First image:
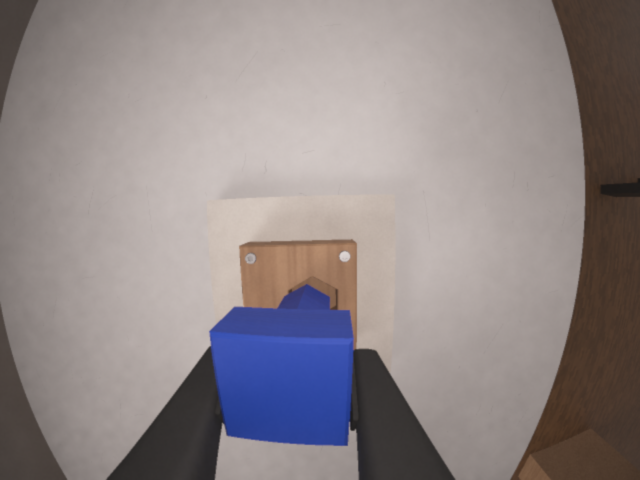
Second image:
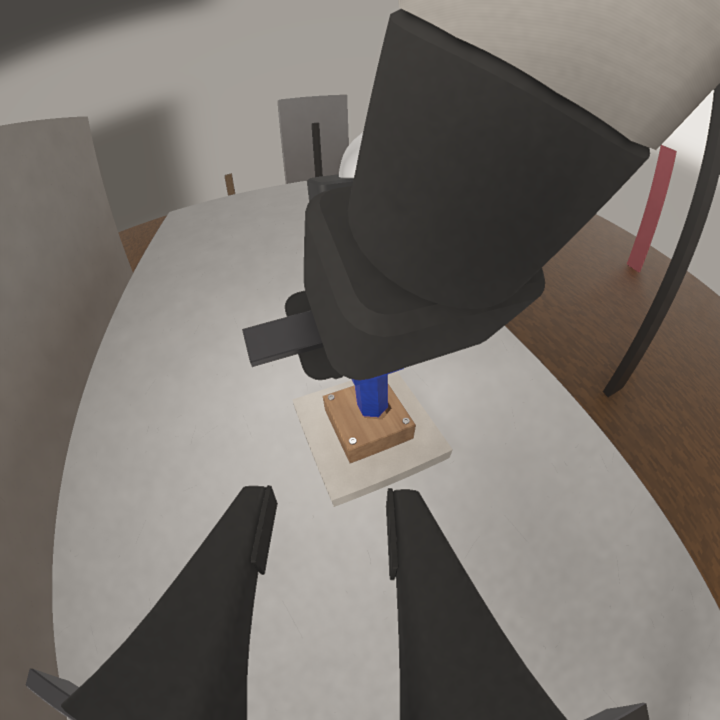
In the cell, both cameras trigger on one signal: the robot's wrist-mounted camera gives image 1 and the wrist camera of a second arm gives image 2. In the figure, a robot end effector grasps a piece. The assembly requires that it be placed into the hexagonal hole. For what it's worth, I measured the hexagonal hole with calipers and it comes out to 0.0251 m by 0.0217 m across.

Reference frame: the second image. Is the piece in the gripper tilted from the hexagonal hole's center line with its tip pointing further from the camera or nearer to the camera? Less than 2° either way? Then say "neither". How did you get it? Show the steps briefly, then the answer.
If it were straight, the piece would be seen about 39° from end-on
It's seen about 38° from end-on
Its tail end leans 39 - 38 = 1° nearer to the camera, so its tip points further from the camera
Final answer: neither
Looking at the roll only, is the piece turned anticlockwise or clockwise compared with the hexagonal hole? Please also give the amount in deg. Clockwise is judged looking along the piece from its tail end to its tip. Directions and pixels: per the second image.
1° clockwise
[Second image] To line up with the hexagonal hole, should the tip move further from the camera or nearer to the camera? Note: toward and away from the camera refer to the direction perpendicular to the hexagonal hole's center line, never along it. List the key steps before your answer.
The second image: tip at (372, 405), hexagonal hole at (375, 406)
The first image: tip at (307, 309), hexagonal hole at (313, 304)
Let g be the gap along the axis, d the offset away from the second image's camera, and s the offset to the right in the second image
s ≈ -1.9 mm
In the second image it looks 0.7 mm out along the axis: 0.62 g + 0.78 d = 0.7
In the first image it looks 2.4 mm out along the axis: 0.31 g - 0.9 d + 0.31 s = 2.4
Solving: g = 3.7 mm, d = -2.0 mm
Final answer: Further
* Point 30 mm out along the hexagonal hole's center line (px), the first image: (311, 329)
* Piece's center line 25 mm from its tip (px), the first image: (300, 331)
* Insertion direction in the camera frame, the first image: [0.00, -0.08, 1.00]
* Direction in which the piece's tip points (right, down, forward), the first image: [0.05, -0.09, 1.00]
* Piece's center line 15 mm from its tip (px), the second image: (371, 392)
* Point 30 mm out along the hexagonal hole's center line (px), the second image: (375, 378)
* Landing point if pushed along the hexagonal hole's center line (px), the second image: (372, 408)
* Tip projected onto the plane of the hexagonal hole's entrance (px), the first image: (307, 306)
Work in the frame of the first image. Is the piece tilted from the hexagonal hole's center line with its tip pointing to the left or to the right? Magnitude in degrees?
3° right
